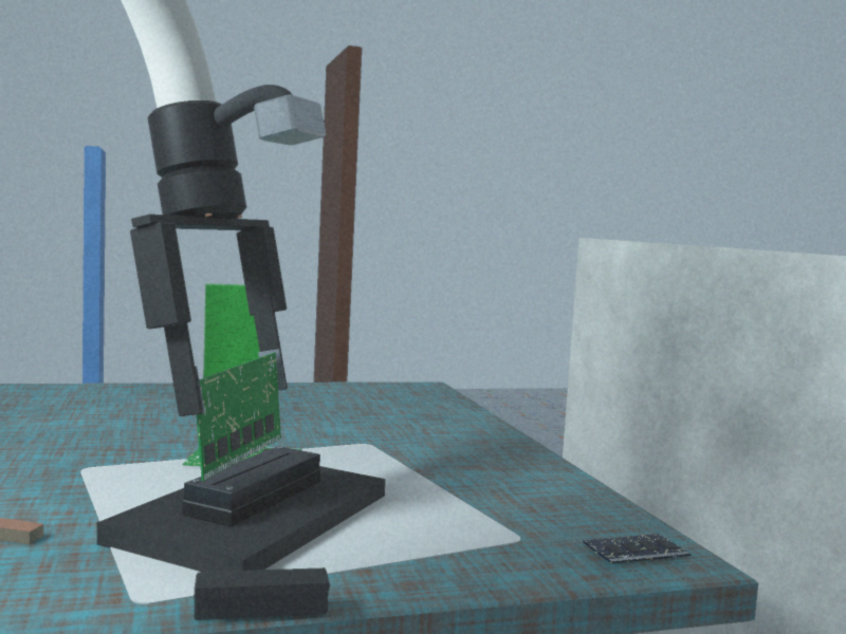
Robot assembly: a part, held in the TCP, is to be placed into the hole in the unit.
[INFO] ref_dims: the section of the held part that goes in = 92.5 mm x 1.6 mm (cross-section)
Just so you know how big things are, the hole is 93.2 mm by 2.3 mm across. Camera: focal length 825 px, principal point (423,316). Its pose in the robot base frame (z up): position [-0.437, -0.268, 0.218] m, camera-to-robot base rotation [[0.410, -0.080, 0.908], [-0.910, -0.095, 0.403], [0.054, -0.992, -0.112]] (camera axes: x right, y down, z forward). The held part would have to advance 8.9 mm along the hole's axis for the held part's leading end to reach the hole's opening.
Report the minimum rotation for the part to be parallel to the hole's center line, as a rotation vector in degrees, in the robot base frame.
[3, 5, 0]
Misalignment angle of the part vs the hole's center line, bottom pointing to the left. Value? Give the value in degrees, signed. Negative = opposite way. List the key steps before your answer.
Bottom at (244,458)
50 mm back along its center line: (239,389)
If it were straight, that would be at (246,389)
The difference has a component of 7.0 px to the left
At about 1.46 px/mm, that's 7.0 / 1.46 = 4.8 mm
Its rear end leans asin(4.8 / 50) = 6° that way, so its bottom points to the right
So: -6
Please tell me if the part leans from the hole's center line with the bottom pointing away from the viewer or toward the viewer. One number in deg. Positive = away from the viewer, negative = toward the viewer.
2
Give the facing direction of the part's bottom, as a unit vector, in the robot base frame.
[0.09, -0.06, -0.99]
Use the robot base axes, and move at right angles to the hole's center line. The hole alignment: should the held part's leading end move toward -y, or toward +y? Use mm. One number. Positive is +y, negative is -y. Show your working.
Move to the right ≈ 7.0 mm, along [0.58, -0.81, 0.00]
Move away from the viewer ≈ 6.6 mm, along [0.81, 0.58, 0.00]
y: 7.0 × -0.81 + 6.6 × 0.58 = -1.8 mm
So: -1.8
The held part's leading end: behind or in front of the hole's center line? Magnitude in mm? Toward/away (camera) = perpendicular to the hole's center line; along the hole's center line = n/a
Can't tell exactly from this view: probably between 11.0 mm in front and 0.0 mm. A closer look or another angle would help.
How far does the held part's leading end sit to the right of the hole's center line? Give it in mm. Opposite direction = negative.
-7.0
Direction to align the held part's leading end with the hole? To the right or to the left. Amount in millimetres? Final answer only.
7.0 mm right
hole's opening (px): (253,467)
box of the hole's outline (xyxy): [212, 453, 290, 484]
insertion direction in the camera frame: [-0.05, 0.99, 0.11]
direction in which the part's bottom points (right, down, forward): [0.03, 0.99, 0.17]
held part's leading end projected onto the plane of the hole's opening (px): (243,470)
